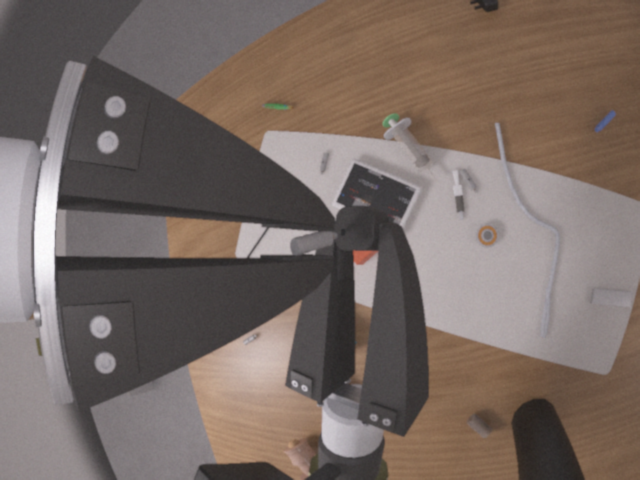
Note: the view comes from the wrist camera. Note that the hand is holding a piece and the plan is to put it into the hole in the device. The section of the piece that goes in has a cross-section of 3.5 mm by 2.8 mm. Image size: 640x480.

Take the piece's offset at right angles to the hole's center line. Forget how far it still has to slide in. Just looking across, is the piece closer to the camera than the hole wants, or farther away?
farther away
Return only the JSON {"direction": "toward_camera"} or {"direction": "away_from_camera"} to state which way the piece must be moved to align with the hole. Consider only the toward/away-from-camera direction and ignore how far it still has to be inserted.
{"direction": "toward_camera"}
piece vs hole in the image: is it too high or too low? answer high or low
low
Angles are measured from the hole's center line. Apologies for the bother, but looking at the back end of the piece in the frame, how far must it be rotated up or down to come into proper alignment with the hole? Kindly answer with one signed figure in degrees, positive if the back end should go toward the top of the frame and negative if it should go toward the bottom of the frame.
+12°
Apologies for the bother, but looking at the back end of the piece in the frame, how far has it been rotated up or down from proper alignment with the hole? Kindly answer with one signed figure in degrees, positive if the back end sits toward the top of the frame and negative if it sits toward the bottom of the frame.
-12°
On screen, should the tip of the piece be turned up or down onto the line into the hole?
down
